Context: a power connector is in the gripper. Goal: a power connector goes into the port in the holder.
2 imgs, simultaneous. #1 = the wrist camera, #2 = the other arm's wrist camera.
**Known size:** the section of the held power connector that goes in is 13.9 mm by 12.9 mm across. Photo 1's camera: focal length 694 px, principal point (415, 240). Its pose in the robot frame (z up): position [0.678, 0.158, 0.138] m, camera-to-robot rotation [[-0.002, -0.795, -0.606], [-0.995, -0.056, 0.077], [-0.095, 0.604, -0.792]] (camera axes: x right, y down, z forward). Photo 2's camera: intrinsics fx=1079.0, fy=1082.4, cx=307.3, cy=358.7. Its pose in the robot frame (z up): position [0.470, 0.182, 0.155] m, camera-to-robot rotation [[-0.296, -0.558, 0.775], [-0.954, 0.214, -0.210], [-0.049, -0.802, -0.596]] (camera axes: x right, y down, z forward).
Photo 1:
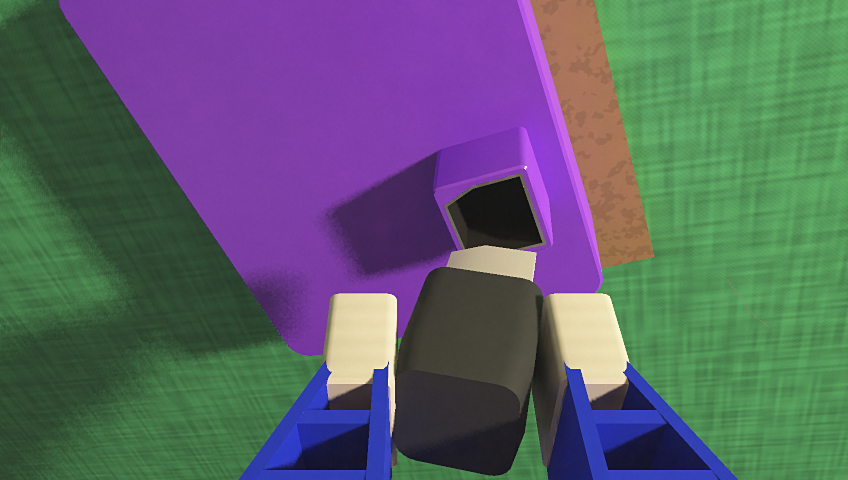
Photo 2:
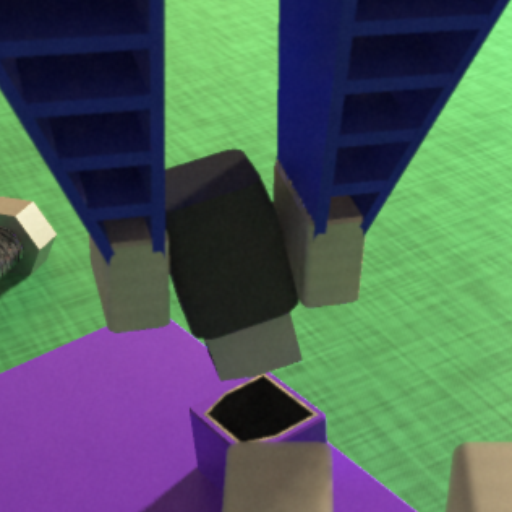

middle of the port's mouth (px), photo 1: (493, 220)
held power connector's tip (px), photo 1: (490, 282)
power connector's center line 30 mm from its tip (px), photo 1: (455, 420)
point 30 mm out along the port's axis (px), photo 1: (491, 346)
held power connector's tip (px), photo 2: (252, 353)
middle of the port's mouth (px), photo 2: (256, 411)
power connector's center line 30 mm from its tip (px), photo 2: (203, 182)
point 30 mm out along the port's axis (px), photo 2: (241, 257)
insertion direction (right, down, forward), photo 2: [0.05, 0.80, 0.60]
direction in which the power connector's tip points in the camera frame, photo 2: [0.21, 0.81, 0.54]
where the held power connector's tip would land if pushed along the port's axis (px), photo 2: (259, 420)
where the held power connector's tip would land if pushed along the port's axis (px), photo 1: (491, 231)

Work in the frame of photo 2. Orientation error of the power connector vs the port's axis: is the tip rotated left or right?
right

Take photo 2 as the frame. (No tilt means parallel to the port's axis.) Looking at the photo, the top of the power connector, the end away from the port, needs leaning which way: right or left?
right

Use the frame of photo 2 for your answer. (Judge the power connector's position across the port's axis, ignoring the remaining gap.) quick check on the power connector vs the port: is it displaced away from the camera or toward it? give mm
toward the camera, 2.4 mm

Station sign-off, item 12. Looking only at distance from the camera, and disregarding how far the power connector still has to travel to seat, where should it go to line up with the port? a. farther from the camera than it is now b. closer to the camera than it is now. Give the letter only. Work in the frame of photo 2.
a

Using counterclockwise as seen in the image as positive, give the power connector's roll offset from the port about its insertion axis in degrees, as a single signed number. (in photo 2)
-21

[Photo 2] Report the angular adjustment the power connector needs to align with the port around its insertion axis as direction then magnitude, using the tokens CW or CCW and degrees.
CCW 21

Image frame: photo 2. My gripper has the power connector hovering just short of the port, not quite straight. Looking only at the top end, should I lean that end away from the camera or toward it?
Toward the camera.

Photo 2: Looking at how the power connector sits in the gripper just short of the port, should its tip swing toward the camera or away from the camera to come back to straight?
Its tip should swing 4° away from the camera.
